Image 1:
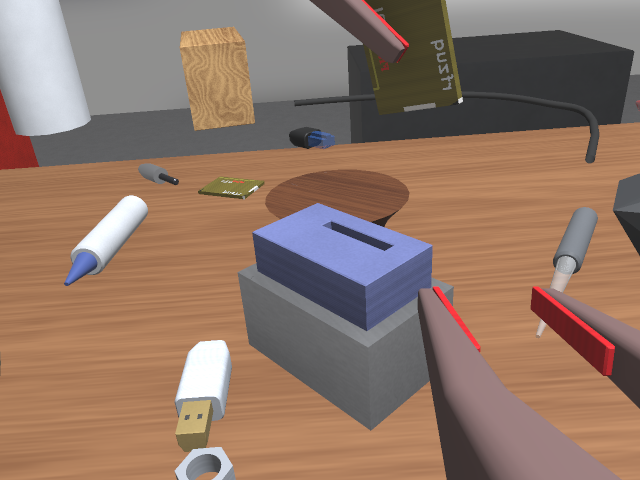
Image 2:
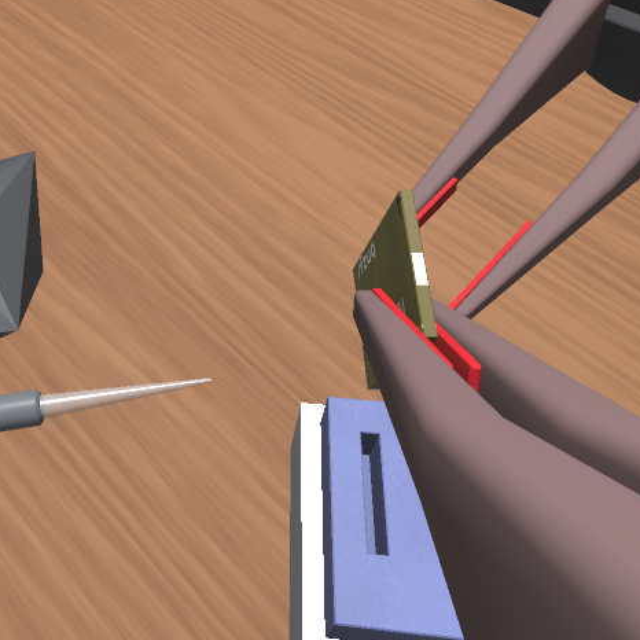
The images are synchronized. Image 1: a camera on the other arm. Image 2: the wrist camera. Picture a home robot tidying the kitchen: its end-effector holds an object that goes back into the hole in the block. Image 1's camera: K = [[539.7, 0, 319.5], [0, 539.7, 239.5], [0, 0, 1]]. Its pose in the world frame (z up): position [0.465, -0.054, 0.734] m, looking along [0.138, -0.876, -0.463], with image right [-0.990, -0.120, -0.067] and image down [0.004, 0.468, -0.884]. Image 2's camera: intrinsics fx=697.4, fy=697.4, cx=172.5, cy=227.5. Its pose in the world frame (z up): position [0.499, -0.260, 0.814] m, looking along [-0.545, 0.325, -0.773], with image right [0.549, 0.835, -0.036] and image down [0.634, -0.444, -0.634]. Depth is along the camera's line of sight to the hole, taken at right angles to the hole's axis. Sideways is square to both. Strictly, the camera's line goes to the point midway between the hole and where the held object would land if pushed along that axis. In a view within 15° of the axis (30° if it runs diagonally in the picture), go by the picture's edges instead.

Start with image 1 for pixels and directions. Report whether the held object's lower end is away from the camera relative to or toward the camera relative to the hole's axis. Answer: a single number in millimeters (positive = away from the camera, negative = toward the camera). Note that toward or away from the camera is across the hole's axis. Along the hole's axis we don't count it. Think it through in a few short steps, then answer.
Image 1: lower end at [418, 109], hole at [356, 234]
Image 2: lower end at [365, 327], hole at [374, 490]
Let g be the gap along the axis, d the offset away from image 1's camera, and s the offset to the right in image 1
s ≈ 17.7 mm
In image 1 it looks 31.4 mm out along the axis: 0.89 g + 0.46 d - 0.03 s = 31.4
In image 2 it looks 24.9 mm out along the axis: 0.38 g - 0.87 d + 0.31 s = 24.9
Solving: g = 38.7 mm, d = -5.4 mm
Final answer: -5.4

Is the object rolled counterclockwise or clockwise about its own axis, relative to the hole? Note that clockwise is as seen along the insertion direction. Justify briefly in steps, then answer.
Across its lower end, its midline runs from [381, 114] to [461, 103]
Matched to the hole, that would run from [384, 112] to [458, 104]
So it's rolled about 6° counterclockwise
Final answer: counterclockwise

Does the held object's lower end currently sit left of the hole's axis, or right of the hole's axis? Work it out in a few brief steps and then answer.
Lower end at [418, 109], hole at [356, 234]
Gap along the axis ≈ 38.6 mm
Pushed straight in, it lands at [416, 242]
Its miss has a component of 60.3 px right
Scale that way ≈ 3.4 px/mm
Offset = 60.3 / 3.4 = 17.7 mm
Final answer: right

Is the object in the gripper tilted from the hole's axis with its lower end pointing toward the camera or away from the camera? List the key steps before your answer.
If it were straight, the object would be seen about 76° from end-on
It's seen about 81° from end-on
Its top leans 81 - 76 = 5° away from the camera, so its lower end points toward the camera
Final answer: toward

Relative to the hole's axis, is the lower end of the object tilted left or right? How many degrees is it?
right, 12°
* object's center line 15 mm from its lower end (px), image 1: [406, 49]
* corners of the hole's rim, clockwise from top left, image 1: [321, 224], [330, 220], [393, 244], [384, 250]
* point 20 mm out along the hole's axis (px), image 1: [353, 172]
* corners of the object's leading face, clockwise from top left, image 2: [352, 269], [363, 269], [379, 390], [367, 390]
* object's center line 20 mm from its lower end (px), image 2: [395, 289]
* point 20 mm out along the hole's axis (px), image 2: [393, 455]
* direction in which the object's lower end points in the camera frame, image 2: [0.00, 0.44, 0.90]
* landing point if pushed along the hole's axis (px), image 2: [335, 414]
